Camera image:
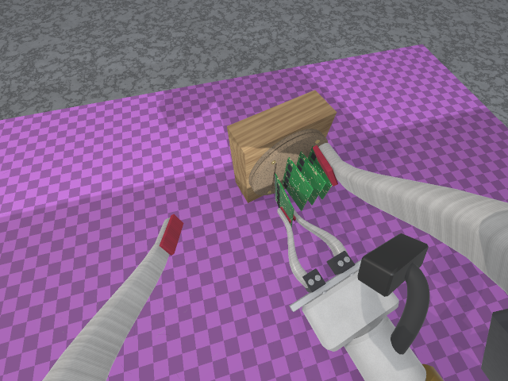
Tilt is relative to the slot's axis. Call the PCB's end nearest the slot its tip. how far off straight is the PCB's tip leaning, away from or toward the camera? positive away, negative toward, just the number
+10.1°
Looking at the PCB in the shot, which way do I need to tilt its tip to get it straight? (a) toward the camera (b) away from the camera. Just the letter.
a
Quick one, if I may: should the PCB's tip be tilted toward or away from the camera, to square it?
Toward
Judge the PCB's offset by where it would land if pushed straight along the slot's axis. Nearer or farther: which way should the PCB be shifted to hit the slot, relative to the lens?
Nearer
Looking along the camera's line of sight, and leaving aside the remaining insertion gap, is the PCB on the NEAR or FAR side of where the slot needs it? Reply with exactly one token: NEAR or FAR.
FAR
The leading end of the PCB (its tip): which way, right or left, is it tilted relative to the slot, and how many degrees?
Right, 6.5°
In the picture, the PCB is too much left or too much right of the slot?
Too much left
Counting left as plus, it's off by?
6 mm
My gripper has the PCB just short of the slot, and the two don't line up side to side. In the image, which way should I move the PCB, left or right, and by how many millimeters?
Right, 6 mm
